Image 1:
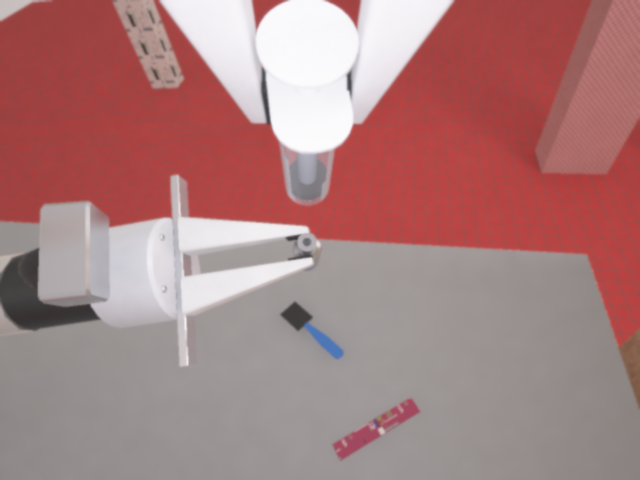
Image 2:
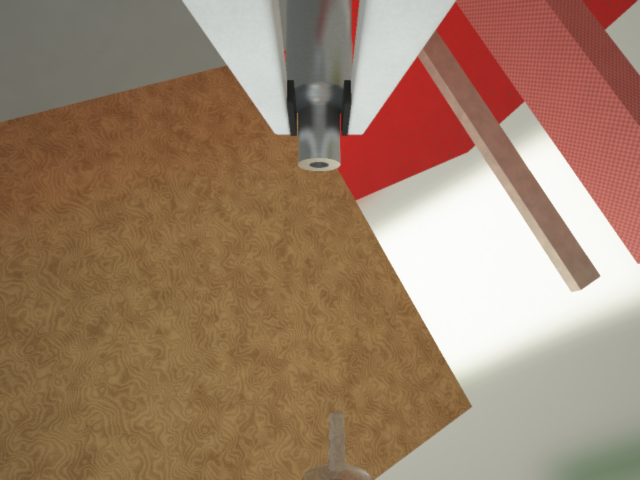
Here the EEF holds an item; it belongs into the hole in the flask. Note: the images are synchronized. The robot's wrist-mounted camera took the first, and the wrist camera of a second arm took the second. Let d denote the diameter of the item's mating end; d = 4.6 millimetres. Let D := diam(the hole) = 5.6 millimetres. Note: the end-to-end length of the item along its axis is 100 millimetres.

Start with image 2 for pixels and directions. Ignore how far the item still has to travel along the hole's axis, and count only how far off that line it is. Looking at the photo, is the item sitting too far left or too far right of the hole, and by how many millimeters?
Too far right, 5 mm
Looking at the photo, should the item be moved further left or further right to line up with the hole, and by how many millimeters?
Further left, 5 mm
